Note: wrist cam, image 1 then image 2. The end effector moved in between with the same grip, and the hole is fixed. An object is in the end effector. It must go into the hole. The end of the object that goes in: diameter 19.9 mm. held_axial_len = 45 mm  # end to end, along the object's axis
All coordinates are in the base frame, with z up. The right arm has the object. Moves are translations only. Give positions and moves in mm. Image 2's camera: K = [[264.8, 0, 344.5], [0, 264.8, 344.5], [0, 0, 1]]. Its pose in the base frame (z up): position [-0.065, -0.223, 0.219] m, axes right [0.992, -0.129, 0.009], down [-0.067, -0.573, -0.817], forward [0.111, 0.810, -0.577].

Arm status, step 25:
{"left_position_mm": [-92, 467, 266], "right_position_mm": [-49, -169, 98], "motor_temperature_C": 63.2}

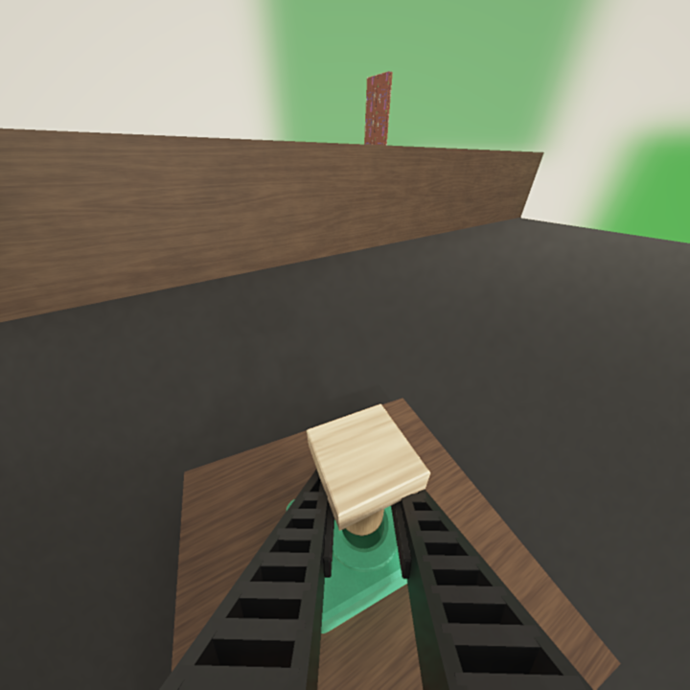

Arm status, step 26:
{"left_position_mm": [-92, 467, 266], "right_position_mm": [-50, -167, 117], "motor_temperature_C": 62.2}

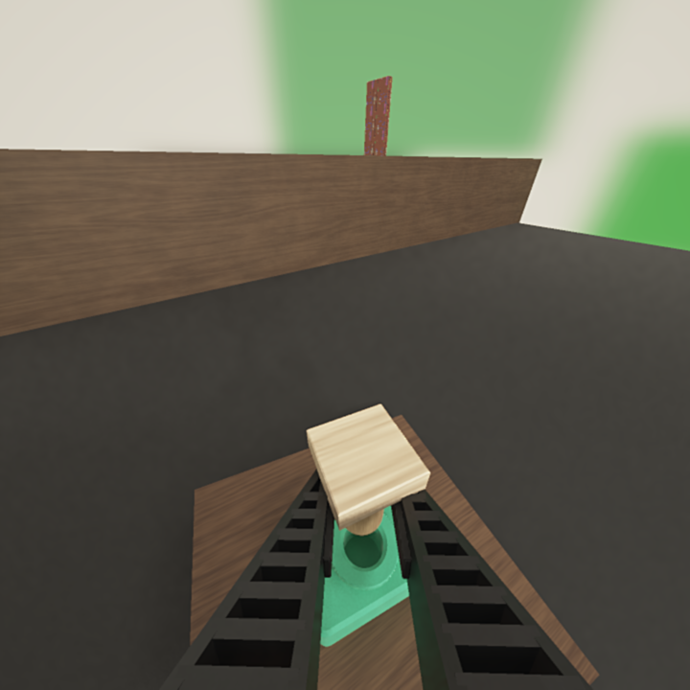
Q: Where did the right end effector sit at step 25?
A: [-49, -169, 98]
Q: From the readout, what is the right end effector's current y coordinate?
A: -167 mm
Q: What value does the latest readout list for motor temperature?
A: 62.2 C
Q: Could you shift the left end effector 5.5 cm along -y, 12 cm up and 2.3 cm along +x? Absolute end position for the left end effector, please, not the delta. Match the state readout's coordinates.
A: [-69, 412, 386]
